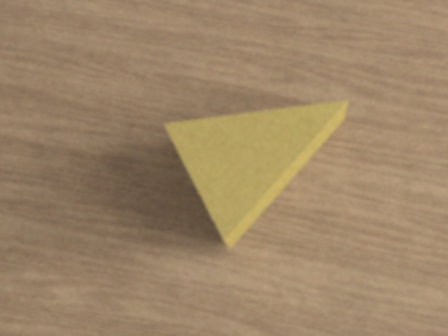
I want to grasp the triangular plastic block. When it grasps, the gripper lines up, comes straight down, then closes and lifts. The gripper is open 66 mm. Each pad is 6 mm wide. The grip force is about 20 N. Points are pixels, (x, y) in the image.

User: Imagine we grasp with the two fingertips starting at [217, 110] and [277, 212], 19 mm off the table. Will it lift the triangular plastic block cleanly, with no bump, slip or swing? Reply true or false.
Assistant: true
